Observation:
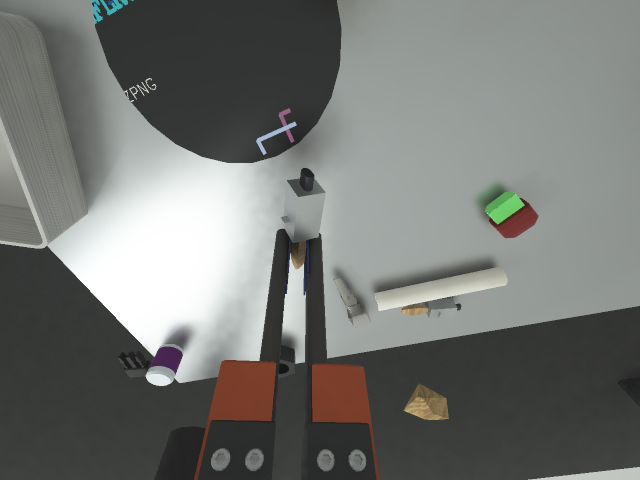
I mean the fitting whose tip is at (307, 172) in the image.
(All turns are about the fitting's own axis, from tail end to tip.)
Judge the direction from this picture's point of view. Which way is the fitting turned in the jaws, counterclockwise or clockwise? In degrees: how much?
Counterclockwise, 25°
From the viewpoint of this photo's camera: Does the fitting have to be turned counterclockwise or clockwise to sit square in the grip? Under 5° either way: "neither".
Clockwise
